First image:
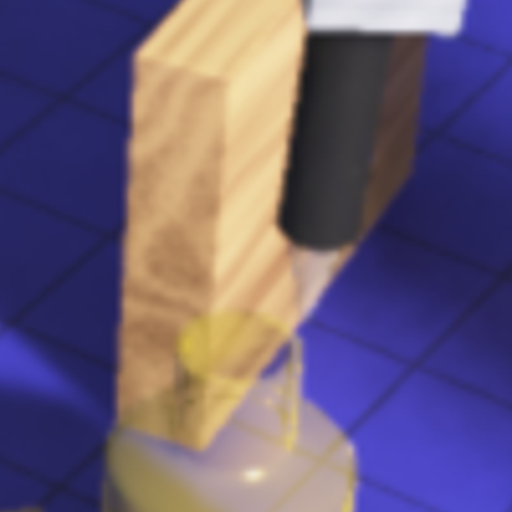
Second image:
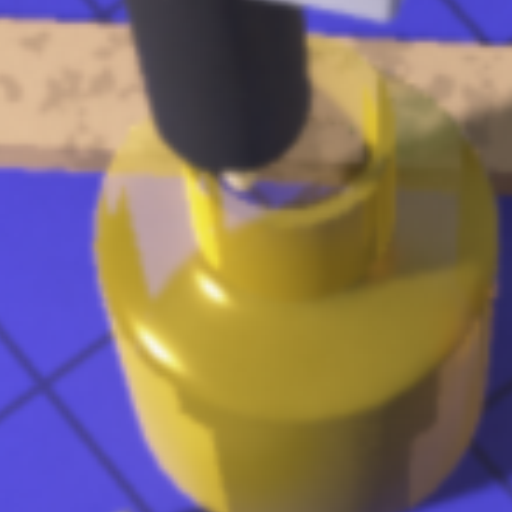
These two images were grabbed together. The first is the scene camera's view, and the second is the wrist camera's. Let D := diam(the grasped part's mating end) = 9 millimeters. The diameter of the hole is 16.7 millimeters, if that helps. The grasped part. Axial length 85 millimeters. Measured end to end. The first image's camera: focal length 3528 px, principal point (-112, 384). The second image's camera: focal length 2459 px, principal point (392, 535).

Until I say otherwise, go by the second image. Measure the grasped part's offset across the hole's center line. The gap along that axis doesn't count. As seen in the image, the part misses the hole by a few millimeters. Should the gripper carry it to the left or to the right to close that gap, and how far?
To the right, 4 mm

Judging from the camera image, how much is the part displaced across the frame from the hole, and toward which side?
4 mm toward the left

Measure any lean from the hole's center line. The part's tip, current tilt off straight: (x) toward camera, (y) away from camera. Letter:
y

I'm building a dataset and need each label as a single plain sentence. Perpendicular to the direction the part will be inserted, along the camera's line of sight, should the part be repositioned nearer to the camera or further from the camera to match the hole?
It should be repositioned further from the camera.
